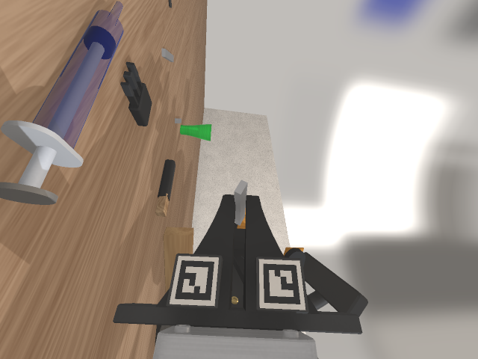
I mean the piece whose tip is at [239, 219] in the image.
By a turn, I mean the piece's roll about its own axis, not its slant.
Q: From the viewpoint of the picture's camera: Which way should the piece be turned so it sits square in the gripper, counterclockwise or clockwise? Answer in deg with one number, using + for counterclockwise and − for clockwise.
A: +25
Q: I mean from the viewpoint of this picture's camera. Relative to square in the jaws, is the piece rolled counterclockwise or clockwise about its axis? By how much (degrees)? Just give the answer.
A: Clockwise, 25 degrees
